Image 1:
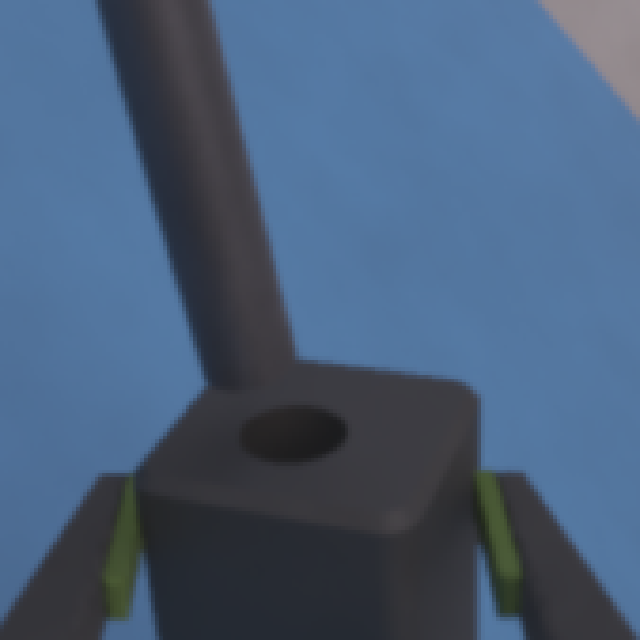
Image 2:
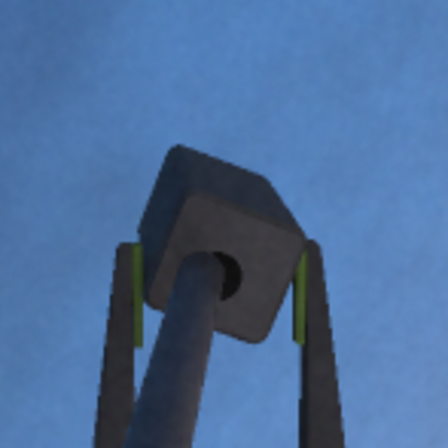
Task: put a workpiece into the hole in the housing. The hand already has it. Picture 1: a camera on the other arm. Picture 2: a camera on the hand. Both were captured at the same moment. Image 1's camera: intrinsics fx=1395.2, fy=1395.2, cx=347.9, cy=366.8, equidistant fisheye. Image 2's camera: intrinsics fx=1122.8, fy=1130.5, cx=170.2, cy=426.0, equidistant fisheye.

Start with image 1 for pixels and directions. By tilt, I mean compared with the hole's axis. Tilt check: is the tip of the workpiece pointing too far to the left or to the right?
right
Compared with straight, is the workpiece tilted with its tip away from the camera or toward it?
It's tilted with its tip away from the camera.
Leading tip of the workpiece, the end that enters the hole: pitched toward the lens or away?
Away
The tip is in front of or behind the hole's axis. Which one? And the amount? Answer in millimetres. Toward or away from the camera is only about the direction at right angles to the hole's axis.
behind, 2.7 mm
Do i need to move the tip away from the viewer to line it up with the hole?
no
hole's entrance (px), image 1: [293, 433]
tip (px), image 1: [249, 363]
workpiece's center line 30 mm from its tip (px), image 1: [173, 77]
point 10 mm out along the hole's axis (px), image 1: [286, 343]
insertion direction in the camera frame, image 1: [0.04, 0.87, 0.49]
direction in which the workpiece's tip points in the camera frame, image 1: [0.19, 0.82, 0.54]
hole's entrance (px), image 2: [216, 277]
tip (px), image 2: [201, 273]
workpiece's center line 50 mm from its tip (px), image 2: [176, 373]
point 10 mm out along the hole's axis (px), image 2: [220, 290]
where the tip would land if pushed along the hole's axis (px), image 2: [198, 265]
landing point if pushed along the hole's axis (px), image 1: [255, 422]
